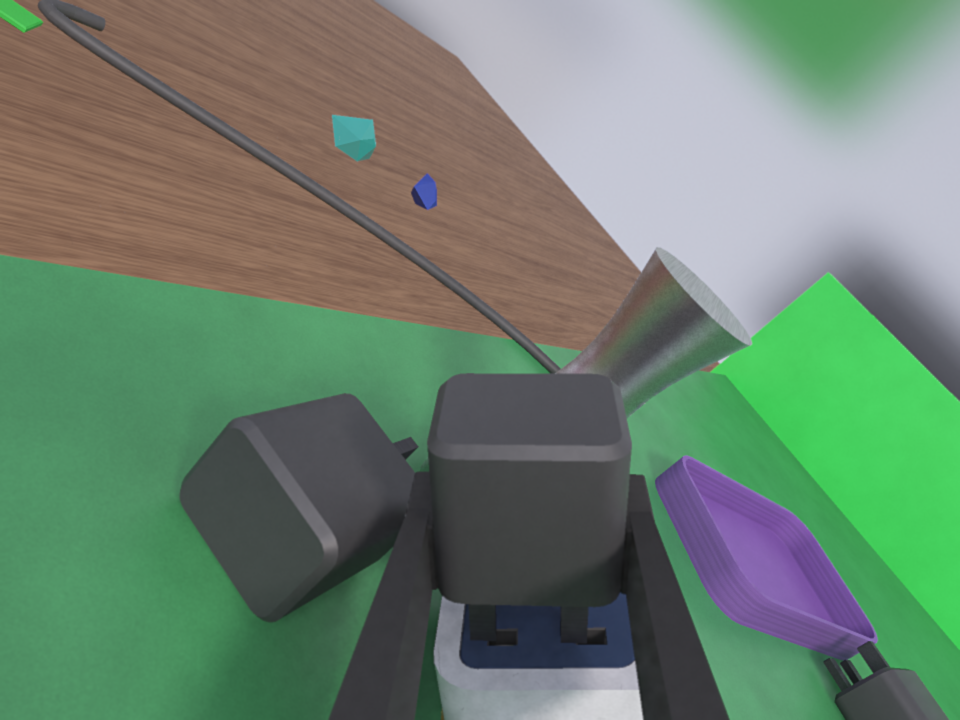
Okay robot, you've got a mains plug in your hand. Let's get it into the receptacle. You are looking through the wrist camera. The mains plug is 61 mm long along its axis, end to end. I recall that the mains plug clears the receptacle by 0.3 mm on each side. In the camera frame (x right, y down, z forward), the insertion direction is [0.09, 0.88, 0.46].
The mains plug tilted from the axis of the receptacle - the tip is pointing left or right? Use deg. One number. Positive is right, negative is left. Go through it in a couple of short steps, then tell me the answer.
Tip at (528, 607)
50 mm back along its center line: (528, 446)
If it were straight, that would be at (514, 446)
The difference has a component of 13.8 px right
At about 4.43 px/mm, that's 13.8 / 4.43 = 3.1 mm
Its tail end leans asin(3.1 / 50) = 4° that way, so its tip points left
=> -4
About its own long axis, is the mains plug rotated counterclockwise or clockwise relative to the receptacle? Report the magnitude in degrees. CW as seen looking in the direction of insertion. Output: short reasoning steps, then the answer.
Across its tip, its midline runs from (473, 605) to (583, 608)
Matched to the receptacle, that would run from (473, 605) to (583, 608)
So it's rolled about 0°
=> 0°
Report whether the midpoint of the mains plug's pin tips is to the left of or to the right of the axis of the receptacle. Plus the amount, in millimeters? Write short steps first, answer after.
Tip at (528, 607), receptacle at (546, 607)
Gap along the axis ≈ 2.3 mm
Pushed straight in, it lands at (528, 613)
Its miss has a component of 17.9 px left
Scale that way ≈ 3.85 px/mm
Offset = 17.9 / 3.85 = 4.6 mm
=> 4.6 mm left
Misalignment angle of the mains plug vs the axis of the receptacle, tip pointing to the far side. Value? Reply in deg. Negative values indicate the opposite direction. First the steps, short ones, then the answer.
Tip at (528, 607)
50 mm back along its center line: (528, 446)
If it were straight, that would be at (514, 446)
The difference has a component of 0.6 px to the near side
At about 2.53 px/mm, that's 0.6 / 2.53 = 0.2 mm
Its tail end leans asin(0.2 / 50) = 0° that way
=> 0
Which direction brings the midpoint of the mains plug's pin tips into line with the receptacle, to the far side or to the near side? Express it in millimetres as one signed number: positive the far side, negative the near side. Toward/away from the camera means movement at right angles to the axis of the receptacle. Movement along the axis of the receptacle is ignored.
+1.7
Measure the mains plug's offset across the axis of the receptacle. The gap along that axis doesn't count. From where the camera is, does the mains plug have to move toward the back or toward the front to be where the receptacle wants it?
back
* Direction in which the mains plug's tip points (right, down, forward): [0.03, 0.88, 0.47]
